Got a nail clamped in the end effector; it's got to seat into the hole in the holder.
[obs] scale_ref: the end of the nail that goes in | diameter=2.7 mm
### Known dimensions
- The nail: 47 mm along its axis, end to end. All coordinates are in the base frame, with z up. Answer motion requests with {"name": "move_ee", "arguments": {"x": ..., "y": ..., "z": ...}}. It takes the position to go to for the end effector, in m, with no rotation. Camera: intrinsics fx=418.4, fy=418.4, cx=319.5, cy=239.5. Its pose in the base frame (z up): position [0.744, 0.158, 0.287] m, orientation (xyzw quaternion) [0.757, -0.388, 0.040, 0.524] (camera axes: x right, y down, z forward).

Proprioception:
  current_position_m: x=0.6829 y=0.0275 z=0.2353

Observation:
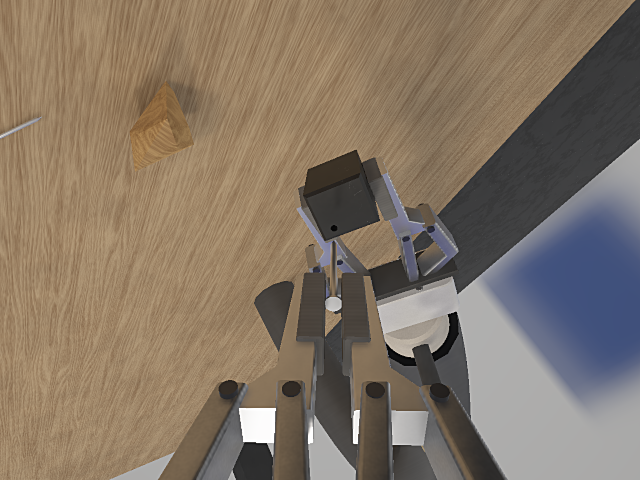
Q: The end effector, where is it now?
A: x=0.6829 y=0.0275 z=0.2353
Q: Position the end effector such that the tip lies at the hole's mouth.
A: {"name": "move_ee", "arguments": {"x": 0.6840, "y": 0.0215, "z": 0.2275}}
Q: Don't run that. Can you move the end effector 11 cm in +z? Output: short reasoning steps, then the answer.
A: Now at x=0.6829 y=0.0275 z=0.2353
Move by x=0.0000 y=0.0000 z=0.1100
x: 0.6829 + 0.0000 = 0.6829
y: 0.0275 + 0.0000 = 0.0275
z: 0.2353 + 0.1100 = 0.3453
Final answer: {"name": "move_ee", "arguments": {"x": 0.6829, "y": 0.0275, "z": 0.3453}}
